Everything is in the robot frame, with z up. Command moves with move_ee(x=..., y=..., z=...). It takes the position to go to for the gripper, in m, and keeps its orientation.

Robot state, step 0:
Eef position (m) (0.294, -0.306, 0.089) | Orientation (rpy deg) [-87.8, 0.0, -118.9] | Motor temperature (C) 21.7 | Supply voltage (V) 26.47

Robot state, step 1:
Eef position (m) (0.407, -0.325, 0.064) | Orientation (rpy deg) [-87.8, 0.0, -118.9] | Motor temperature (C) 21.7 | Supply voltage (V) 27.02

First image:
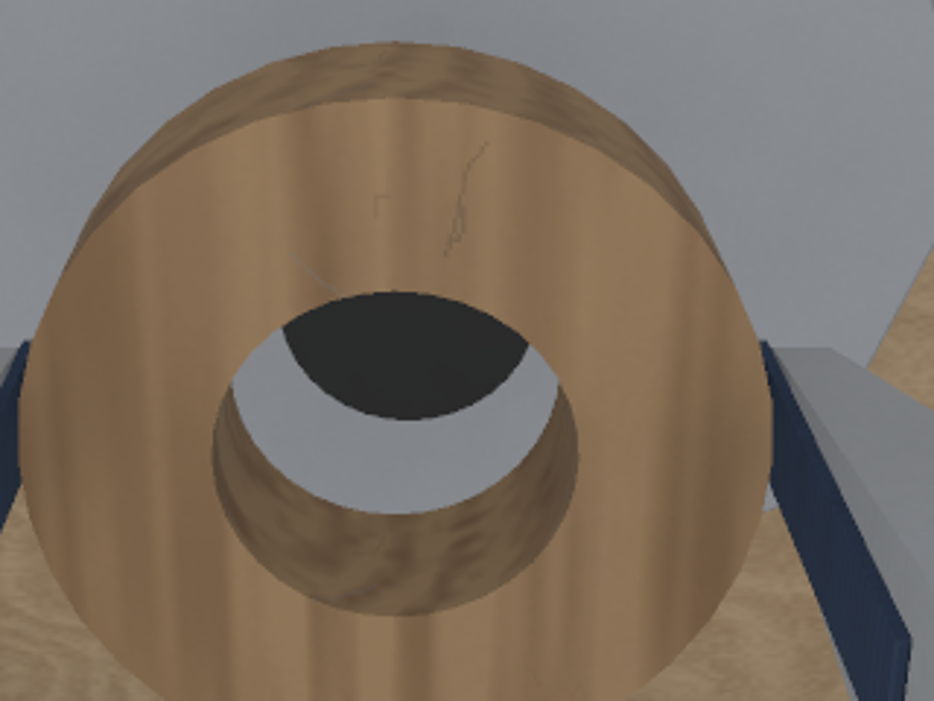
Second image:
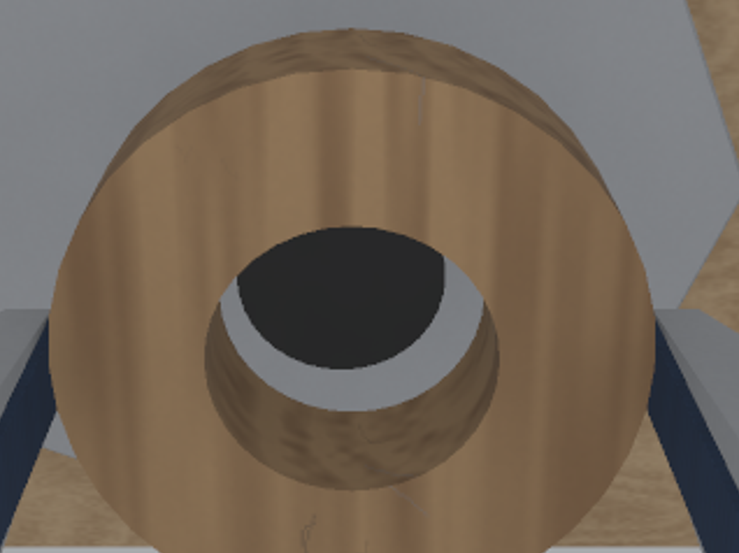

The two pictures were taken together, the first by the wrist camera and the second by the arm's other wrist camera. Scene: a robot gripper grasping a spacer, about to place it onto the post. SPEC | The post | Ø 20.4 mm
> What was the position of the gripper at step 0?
(0.294, -0.306, 0.089)
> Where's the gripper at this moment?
(0.407, -0.325, 0.064)
